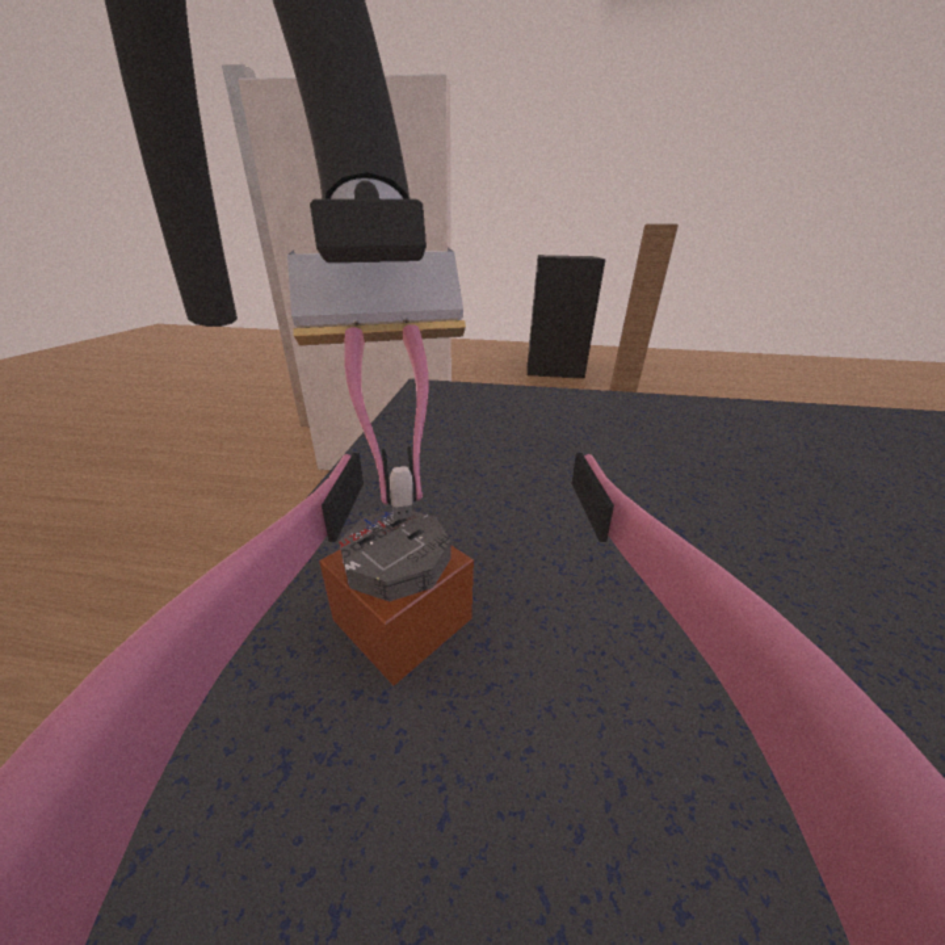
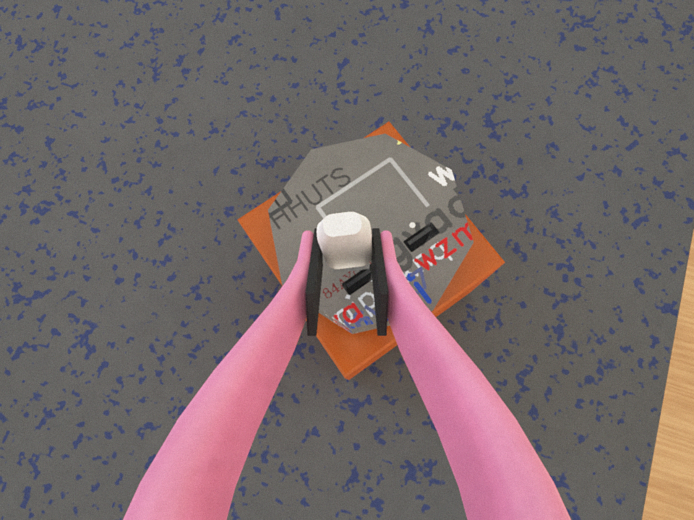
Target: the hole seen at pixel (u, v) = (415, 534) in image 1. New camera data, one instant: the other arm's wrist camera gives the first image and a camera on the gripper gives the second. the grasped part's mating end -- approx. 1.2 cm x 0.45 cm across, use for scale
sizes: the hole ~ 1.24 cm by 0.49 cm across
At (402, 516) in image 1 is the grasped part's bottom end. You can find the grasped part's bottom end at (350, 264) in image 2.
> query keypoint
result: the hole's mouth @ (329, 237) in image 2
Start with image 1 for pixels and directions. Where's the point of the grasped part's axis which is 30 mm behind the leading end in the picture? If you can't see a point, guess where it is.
(401, 479)
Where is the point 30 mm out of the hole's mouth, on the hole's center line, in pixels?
(413, 497)
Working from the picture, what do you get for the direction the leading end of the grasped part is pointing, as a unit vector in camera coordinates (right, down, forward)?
[-0.06, 0.84, 0.53]
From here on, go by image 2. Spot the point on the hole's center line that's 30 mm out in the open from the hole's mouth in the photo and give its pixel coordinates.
(322, 205)
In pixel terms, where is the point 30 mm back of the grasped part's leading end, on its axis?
(344, 234)
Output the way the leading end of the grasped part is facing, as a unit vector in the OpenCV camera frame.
[0.06, 0.28, 0.96]
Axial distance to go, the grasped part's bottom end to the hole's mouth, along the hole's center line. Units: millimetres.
7 mm
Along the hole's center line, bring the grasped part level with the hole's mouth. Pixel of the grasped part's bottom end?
(351, 269)
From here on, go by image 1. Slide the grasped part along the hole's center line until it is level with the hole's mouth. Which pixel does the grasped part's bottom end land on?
(403, 525)
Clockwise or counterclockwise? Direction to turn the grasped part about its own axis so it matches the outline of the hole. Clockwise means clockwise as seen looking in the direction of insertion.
Counterclockwise
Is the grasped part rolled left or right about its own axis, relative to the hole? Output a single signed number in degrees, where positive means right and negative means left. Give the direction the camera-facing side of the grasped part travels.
-28.9
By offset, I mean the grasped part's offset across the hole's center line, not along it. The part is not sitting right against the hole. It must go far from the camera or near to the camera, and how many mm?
Near to the camera, by 11 mm.
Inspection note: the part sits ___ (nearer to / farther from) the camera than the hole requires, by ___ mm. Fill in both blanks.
Farther from, 11 mm
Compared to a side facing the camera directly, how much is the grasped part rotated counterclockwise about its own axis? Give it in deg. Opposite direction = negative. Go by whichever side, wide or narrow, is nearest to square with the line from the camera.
8.3
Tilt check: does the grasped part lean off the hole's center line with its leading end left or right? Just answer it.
Left
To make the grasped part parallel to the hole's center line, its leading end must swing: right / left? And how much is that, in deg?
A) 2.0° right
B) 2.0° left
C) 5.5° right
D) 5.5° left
A
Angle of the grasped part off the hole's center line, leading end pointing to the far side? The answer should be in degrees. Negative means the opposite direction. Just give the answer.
1.3
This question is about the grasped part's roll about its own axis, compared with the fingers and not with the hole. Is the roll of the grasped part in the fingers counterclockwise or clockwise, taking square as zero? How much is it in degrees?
Counterclockwise, 6.0°
